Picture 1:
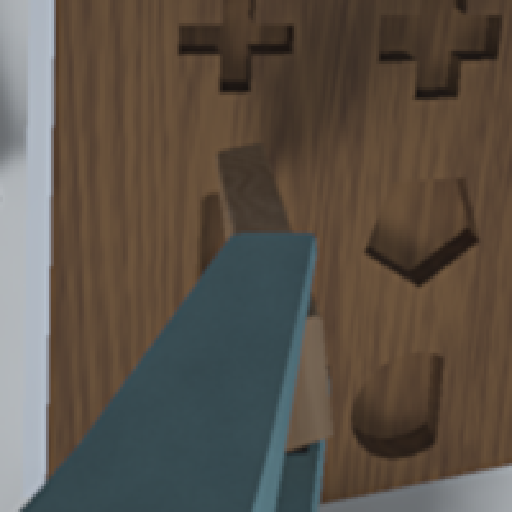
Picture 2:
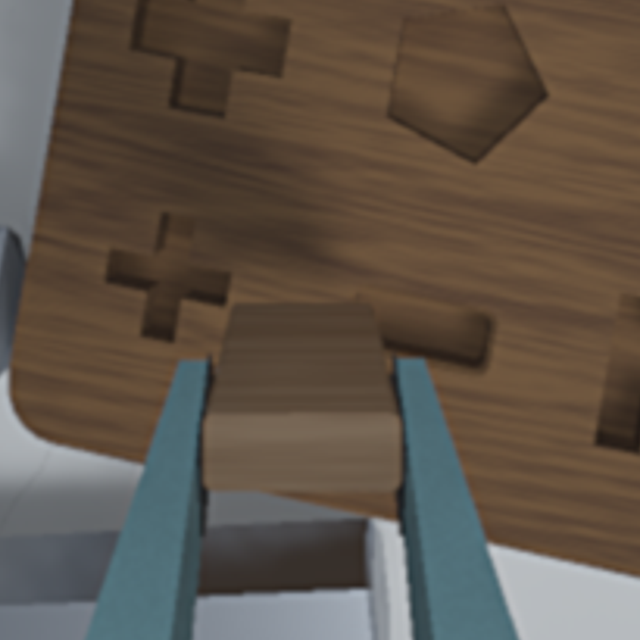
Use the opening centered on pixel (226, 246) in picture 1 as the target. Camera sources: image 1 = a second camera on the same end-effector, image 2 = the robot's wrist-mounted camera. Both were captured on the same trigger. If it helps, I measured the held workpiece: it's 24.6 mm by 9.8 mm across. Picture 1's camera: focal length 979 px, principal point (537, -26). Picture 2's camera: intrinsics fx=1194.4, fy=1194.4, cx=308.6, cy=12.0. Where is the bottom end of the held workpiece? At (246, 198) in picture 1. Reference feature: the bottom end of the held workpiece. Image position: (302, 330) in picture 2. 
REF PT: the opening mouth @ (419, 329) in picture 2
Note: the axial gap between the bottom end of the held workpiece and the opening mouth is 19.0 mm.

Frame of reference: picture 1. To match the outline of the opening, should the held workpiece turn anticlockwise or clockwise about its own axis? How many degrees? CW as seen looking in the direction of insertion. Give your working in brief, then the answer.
Across its tip, its midline runs from (221, 204) to (270, 193)
Matched to the opening, that would run from (221, 200) to (270, 196)
So it's rolled about 10° anticlockwise
So: clockwise, 10°
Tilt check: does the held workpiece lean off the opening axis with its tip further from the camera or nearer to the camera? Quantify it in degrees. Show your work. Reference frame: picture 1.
If it were straight, the held workpiece would be seen about 25° from end-on
It's seen about 33° from end-on
Its rear end leans 33 - 25 = 8° further from the camera, so its tip points nearer to the camera
So: nearer, 8°
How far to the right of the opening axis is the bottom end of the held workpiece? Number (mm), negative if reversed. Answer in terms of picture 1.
6.6
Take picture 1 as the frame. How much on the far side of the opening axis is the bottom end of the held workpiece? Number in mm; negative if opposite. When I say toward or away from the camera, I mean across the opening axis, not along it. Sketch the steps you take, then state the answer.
Picture 1: tip at (246, 198), opening at (226, 246)
Picture 2: tip at (302, 330), opening at (419, 329)
Let g be the gap along the axis, d the offset away from picture 1's camera, and s the offset to the right in picture 1
s ≈ 6.6 mm
In picture 1 it looks -8.0 mm out along the axis: 0.46 g + 0.89 d - 0.03 s = -8.0
In picture 2 it looks -19.6 mm across the axis (right is positive): 0.96 d - 0.28 s = -19.6
Solving: g = 18.8 mm, d = -18.5 mm
So: -18.5
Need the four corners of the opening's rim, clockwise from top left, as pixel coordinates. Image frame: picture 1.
(204, 195), (253, 192), (247, 295), (199, 301)
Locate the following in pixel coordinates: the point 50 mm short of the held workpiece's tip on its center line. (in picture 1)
(289, 361)
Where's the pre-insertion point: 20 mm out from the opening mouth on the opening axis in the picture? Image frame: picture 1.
(238, 289)
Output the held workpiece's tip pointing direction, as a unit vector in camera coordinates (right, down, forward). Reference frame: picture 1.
[-0.40, -0.33, 0.86]
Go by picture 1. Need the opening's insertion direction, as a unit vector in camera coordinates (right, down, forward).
[-0.41, -0.20, 0.89]
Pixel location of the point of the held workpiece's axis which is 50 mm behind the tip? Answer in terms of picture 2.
(302, 435)
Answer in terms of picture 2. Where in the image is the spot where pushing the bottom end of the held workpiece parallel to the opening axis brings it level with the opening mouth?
(315, 305)
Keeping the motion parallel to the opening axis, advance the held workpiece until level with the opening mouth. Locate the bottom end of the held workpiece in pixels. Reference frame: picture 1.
(234, 164)
